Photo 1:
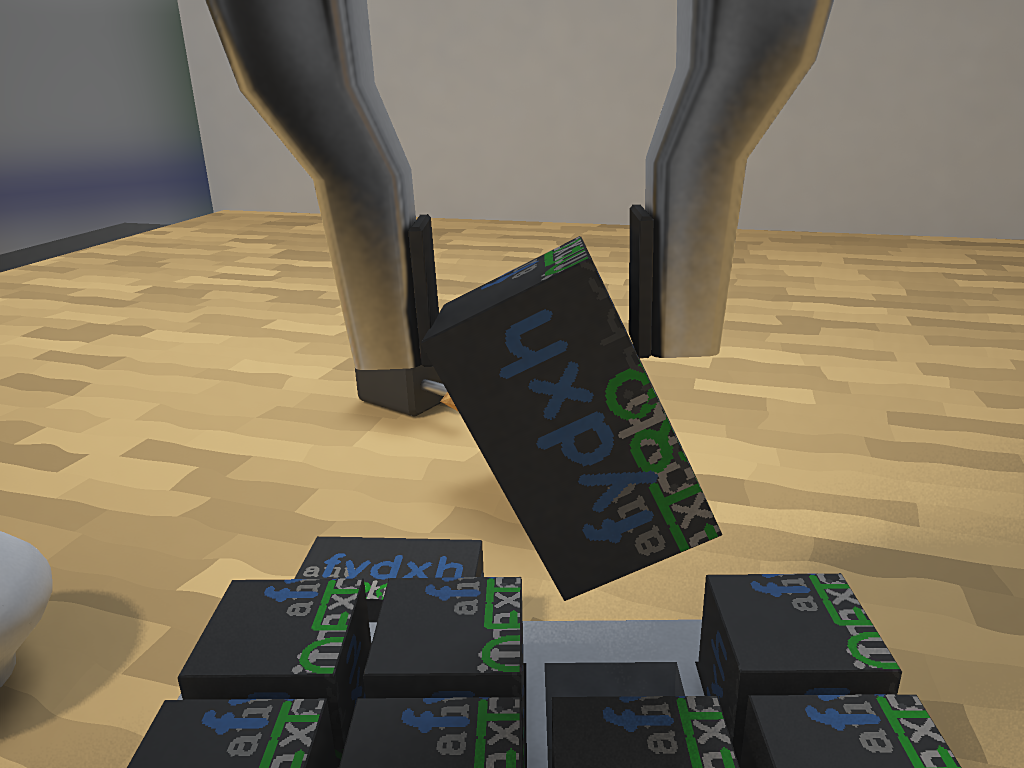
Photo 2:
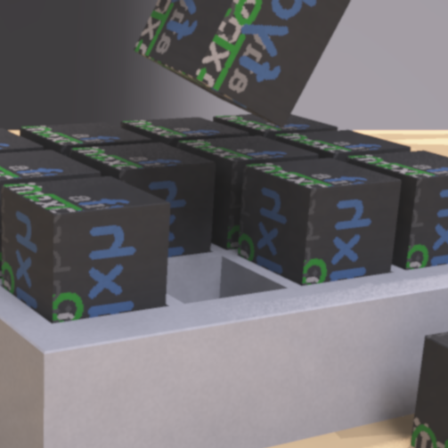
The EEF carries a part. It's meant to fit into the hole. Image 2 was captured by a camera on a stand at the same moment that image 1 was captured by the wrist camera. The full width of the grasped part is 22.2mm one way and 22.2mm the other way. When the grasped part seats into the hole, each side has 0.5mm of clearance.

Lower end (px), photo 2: (207, 89)
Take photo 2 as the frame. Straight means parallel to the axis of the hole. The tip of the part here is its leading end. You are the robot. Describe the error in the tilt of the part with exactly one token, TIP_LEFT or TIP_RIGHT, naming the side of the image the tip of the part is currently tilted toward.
TIP_LEFT
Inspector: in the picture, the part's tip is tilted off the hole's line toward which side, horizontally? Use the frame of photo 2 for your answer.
Left
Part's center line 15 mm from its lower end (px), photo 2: (246, 13)
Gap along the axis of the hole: 36.0 mm
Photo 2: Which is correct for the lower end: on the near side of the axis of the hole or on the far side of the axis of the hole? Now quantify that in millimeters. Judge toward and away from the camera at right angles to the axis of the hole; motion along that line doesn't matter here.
Far side, 0.5 mm
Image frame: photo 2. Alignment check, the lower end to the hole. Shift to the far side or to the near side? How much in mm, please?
Near side, 0.5 mm
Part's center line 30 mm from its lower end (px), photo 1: (539, 346)
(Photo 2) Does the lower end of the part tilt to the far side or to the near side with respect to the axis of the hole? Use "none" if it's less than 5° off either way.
Near side
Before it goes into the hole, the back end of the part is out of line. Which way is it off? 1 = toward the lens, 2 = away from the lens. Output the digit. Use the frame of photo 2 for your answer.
2
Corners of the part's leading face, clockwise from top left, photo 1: (560, 522), (691, 465), (723, 536), (564, 602)
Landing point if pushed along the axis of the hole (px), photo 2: (196, 277)
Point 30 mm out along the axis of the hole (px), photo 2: (213, 123)
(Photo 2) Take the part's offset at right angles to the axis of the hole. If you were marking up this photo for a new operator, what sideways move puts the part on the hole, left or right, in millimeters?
Right, 1.5 mm
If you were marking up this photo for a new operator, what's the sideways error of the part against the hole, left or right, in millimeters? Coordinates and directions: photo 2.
Left, 1.5 mm
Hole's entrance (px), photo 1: (617, 713)
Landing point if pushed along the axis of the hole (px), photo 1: (624, 719)
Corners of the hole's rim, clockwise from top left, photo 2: (123, 268), (221, 255), (288, 288), (184, 303)
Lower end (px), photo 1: (632, 528)
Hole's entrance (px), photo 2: (204, 278)
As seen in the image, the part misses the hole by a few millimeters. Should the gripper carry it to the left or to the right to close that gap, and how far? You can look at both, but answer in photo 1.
To the left, 1.2 mm
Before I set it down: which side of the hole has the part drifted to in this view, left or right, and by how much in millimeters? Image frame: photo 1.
Right, 1.2 millimeters
